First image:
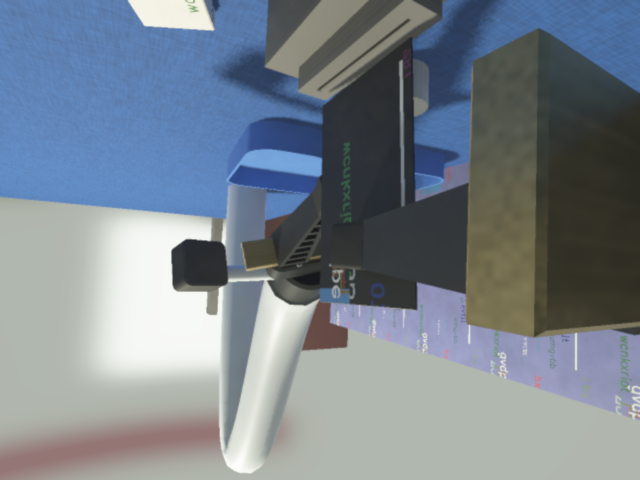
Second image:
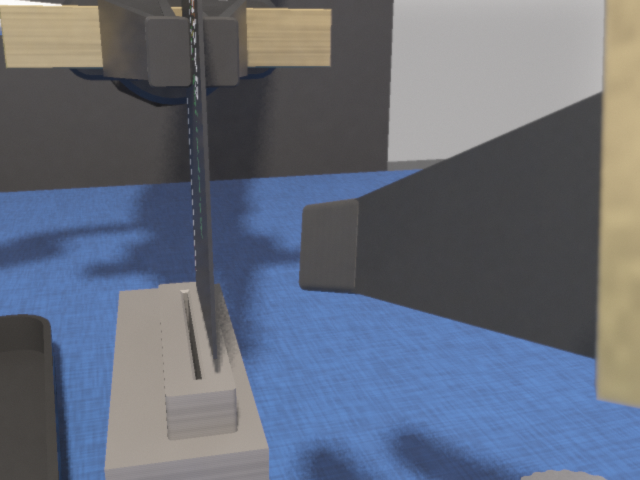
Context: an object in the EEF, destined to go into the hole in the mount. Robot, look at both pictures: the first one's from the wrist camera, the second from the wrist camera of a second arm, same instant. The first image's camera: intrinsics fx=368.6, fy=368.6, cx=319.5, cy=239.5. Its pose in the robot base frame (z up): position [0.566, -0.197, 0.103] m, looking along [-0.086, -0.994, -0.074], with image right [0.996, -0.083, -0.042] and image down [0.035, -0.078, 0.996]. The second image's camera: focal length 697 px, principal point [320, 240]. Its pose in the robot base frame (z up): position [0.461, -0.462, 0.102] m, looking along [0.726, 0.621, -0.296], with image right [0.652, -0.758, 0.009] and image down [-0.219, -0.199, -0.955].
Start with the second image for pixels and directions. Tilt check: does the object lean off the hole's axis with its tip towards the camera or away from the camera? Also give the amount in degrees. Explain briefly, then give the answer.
If it were straight, the object would be seen about 67° from end-on
It's seen about 70° from end-on
Its rear end leans 70 - 67 = 3° away from the camera, so its tip points towards the camera
=> towards, 3°

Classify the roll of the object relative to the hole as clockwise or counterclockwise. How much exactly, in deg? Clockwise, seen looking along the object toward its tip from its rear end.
0°

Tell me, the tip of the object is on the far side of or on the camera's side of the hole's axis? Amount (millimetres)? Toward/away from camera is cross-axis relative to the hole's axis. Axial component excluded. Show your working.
The second image: tip at [205, 317], hole at [191, 328]
The first image: tip at [360, 76], hole at [356, 61]
Let g be the gap along the axis, d the offset away from the second image's camera, and s the offset to the right in the second image
s ≈ 3.7 mm
In the second image it looks 2.5 mm out along the axis: 0.91 g + 0.41 d = 2.5
In the first image it looks 5.2 mm out along the axis: 0.86 g - 0.39 d + 0.31 s = 5.2
Solving: g = 3.7 mm, d = -2.2 mm
=> camera's side, 2.2 mm

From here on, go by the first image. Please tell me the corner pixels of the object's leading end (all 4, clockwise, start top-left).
[324, 104], [407, 38], [409, 39], [325, 104]

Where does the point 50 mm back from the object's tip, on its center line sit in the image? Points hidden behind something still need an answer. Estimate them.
[360, 205]

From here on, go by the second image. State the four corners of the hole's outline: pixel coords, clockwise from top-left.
[182, 291], [187, 291], [201, 375], [195, 376]

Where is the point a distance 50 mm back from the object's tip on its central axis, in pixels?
[195, 118]

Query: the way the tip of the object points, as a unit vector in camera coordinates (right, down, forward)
[0.00, 0.97, 0.24]

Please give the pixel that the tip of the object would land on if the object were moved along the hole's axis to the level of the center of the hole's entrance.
[205, 330]

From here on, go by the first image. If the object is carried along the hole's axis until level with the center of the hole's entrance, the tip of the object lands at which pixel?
[360, 67]
